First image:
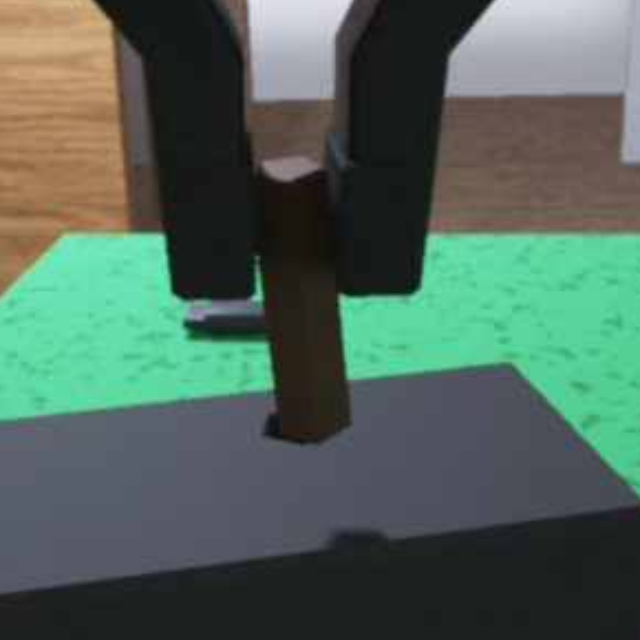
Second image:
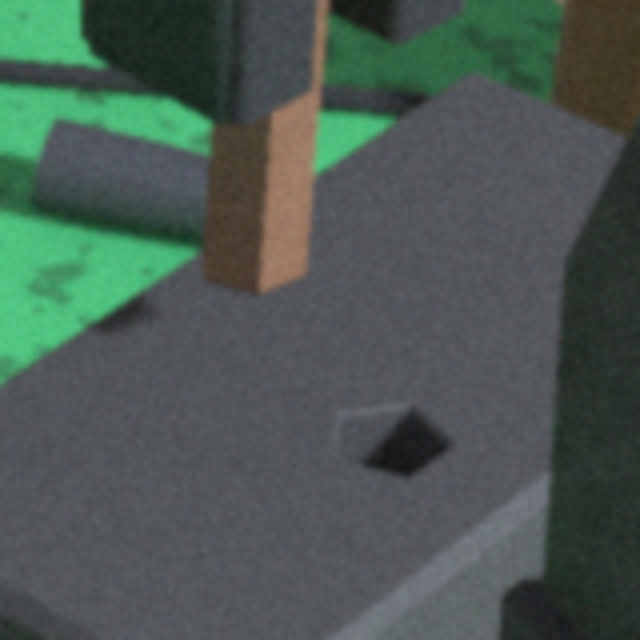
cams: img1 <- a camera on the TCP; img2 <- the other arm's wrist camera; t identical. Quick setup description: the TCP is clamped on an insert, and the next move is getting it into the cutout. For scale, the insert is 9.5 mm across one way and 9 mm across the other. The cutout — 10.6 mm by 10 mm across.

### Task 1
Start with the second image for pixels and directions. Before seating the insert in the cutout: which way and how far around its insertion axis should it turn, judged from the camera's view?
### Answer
counterclockwise 7.3°
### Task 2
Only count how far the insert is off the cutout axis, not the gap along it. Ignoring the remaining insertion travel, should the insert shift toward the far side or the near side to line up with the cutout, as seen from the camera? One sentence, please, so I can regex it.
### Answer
It should shift toward the near side.
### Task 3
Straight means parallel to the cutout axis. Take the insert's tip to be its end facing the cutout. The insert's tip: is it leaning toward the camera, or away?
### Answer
toward
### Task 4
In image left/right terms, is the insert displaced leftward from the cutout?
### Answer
Yes
